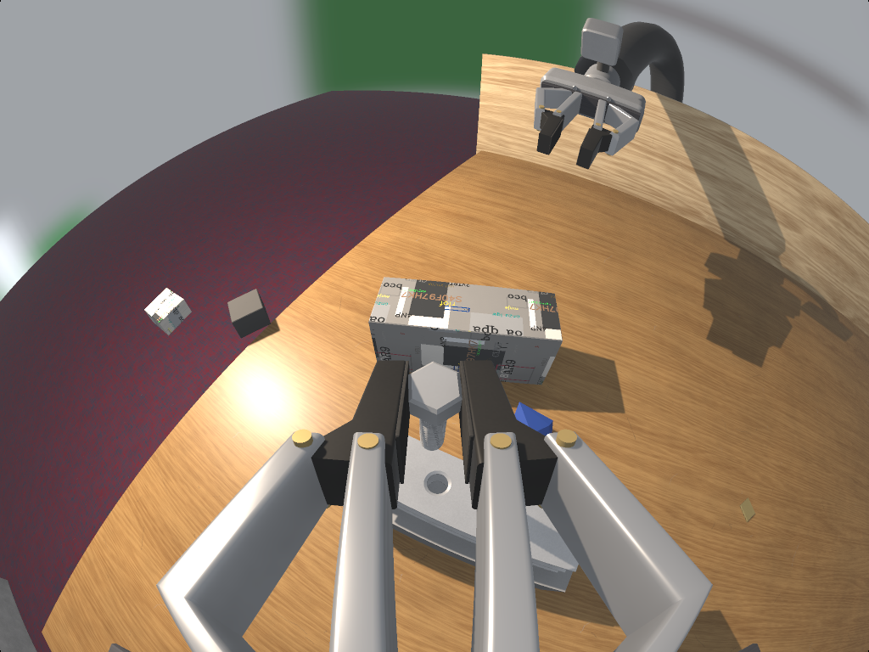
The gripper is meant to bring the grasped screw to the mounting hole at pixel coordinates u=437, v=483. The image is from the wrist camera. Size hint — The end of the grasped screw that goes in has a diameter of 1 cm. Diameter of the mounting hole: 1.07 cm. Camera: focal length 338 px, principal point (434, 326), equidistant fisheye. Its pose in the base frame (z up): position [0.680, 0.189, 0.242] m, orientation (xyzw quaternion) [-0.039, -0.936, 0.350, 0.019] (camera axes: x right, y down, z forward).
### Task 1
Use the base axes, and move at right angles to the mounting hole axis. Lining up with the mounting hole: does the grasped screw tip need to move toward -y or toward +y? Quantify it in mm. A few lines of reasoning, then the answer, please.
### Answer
Move to the right ≈ 3.1 mm, along [-0.99, 0.11, 0.00]
Move further from the camera ≈ -9.7 mm, along [-0.11, -0.99, 0.00]
y: 3.1 × 0.11 + -9.7 × -0.99 = 9.9 mm
Answer: +y, 9.9 mm

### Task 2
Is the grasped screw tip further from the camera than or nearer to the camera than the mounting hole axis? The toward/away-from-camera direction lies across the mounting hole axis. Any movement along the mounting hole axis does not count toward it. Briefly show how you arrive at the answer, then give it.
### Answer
Lower end at (431, 440), mounting hole at (437, 483)
Gap along the axis ≈ 34.8 mm
Pushed straight in, it lands at (431, 464)
Its miss has a component of 18.2 px further from the camera
Scale that way ≈ 1.87 px/mm
Offset = 18.2 / 1.87 = 9.7 mm
Answer: Further

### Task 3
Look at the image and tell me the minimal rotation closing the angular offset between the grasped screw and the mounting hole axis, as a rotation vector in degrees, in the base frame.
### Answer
[2, 1, 0]

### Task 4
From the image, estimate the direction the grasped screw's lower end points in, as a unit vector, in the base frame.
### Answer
[0.01, -0.04, -1.00]

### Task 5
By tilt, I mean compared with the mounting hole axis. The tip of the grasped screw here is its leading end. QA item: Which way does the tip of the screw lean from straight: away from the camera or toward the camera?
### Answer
The tip leans 2° away from the camera.

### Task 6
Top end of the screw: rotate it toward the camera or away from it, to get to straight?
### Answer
Away
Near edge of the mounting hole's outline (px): (437, 493)
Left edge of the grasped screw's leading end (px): (420, 439)
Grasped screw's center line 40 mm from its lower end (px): (434, 397)
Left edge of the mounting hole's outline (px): (426, 482)
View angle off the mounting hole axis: 14°
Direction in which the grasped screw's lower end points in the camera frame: [-0.02, 0.63, 0.78]
